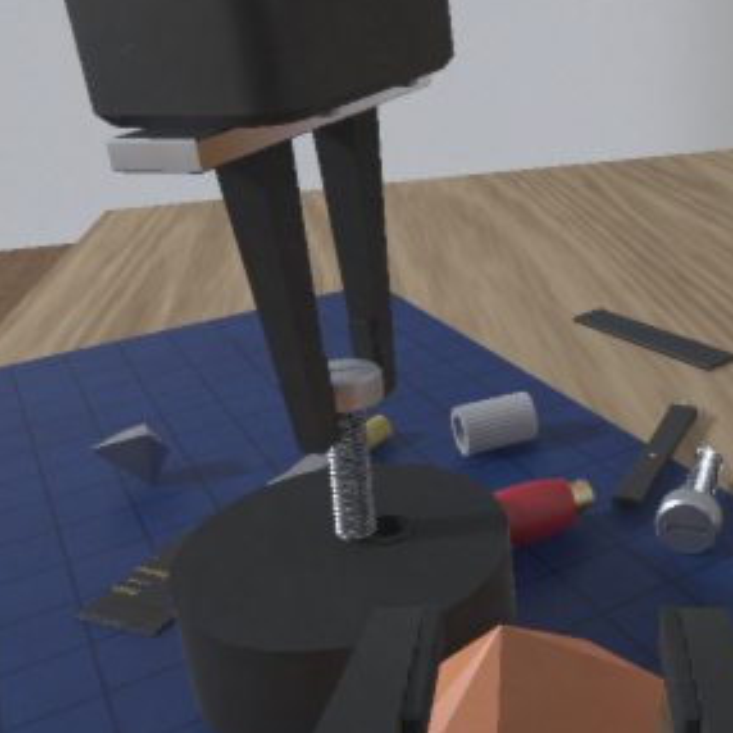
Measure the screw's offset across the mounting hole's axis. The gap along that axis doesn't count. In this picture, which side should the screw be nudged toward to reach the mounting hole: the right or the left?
It should be nudged toward the right.
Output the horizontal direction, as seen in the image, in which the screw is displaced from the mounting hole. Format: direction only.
left
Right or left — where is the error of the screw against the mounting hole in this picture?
Left
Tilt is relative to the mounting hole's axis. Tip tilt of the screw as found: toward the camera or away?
As found, the tip is tilted 4° toward the camera.
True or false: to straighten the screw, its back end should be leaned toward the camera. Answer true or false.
true
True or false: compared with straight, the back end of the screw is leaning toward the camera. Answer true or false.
false
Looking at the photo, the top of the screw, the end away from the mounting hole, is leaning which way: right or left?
right
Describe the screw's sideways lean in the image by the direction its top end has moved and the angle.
Right, 3°
